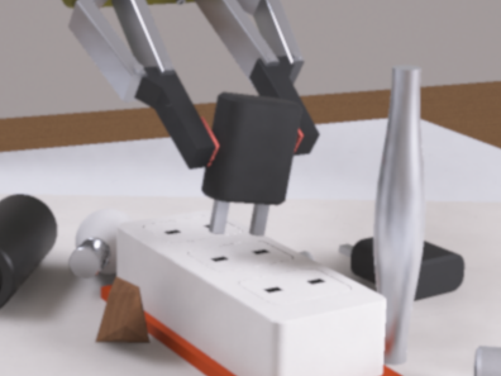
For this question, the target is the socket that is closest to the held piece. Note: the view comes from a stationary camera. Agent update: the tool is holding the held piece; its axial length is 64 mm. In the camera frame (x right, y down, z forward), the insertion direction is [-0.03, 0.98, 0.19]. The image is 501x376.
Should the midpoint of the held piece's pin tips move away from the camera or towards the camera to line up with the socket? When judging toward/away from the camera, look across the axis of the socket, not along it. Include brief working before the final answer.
Leading end at (236, 234), socket at (240, 255)
Gap along the axis ≈ 8.6 mm
Pushed straight in, it lands at (236, 252)
Its miss has a component of 3.3 px away from the camera
Scale that way ≈ 0.69 px/mm
Offset = 3.3 / 0.69 = 4.8 mm
Answer: towards
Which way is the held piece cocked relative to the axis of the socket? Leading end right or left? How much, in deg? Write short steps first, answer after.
Leading end at (236, 234)
50 mm back along its center line: (255, 128)
If it were straight, that would be at (238, 128)
The difference has a component of 16.8 px right
At about 2.19 px/mm, that's 16.8 / 2.19 = 7.7 mm
Its back end leans asin(7.7 / 50) = 9° that way, so its leading end points left
Answer: left, 9°
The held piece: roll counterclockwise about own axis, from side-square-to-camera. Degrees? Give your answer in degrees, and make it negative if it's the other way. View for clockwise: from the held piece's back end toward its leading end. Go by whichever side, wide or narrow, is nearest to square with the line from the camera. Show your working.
Across its leading end, its midline runs from (210, 232) to (262, 235)
Square to the camera, that would run from (206, 228) to (266, 239)
So it's rolled about 33° counterclockwise
Answer: 33
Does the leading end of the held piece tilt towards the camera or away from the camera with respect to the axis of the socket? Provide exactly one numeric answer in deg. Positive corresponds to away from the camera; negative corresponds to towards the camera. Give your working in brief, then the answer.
If it were straight, the held piece would be seen about 72° from end-on
It's seen about 79° from end-on
Its back end leans 79 - 72 = 7° away from the camera, so its leading end points towards the camera
Answer: -7
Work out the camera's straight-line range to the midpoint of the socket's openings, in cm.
59.5 cm
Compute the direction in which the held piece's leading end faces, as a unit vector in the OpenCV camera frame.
[-0.18, 0.98, 0.08]
